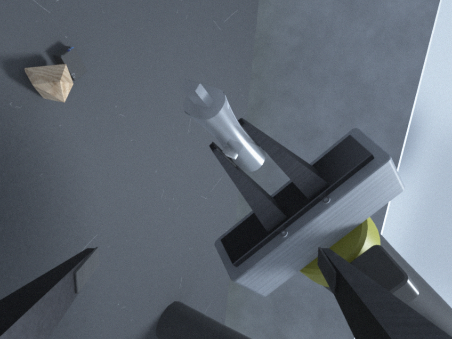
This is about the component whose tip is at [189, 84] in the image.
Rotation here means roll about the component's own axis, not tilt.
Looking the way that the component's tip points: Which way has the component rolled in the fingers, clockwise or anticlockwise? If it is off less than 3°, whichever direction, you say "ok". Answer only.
clockwise
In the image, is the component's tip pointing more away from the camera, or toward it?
toward
